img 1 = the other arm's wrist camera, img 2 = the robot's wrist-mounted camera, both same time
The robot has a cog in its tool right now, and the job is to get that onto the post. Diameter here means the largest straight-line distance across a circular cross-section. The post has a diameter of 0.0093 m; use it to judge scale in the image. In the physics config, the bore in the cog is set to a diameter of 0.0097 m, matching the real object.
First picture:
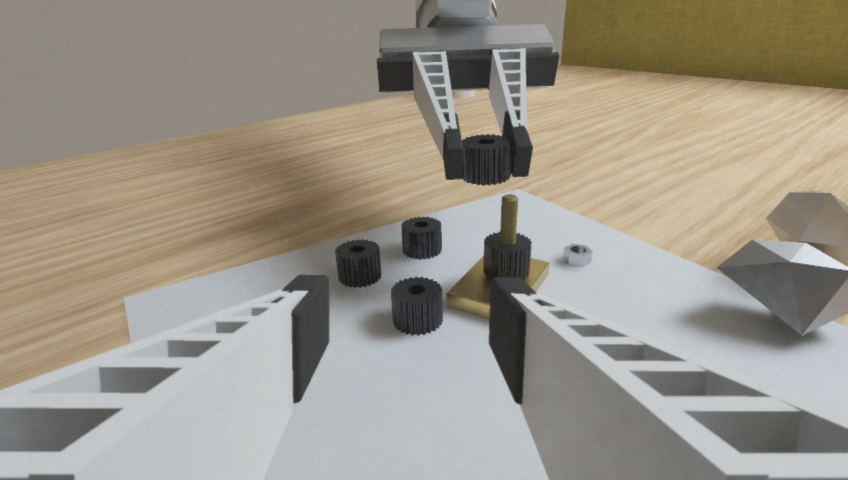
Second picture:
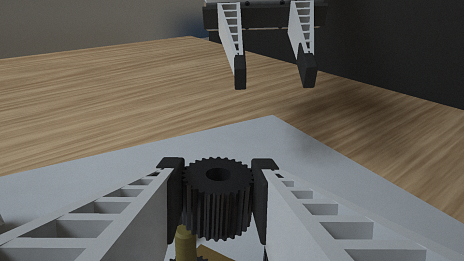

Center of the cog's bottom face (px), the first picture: [485, 176]
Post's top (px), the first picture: [510, 196]
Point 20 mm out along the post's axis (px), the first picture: [511, 161]
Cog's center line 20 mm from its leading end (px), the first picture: [485, 141]
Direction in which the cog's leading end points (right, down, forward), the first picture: [0.05, 0.88, 0.47]
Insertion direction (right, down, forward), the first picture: [0.03, 0.89, 0.45]
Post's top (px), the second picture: [185, 229]
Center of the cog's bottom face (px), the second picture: [216, 217]
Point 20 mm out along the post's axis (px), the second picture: [183, 190]
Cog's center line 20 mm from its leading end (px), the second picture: [218, 174]
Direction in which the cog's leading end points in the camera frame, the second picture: [-0.05, 0.91, 0.41]
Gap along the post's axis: 10.6 mm
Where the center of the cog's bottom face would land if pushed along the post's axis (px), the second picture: [216, 237]
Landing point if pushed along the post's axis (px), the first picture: [485, 194]
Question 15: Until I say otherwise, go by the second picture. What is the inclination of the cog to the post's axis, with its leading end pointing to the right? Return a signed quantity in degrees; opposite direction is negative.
-1.6
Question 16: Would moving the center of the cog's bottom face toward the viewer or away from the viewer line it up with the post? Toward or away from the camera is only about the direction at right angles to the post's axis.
Away
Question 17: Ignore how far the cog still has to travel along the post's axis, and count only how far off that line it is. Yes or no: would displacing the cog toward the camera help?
No
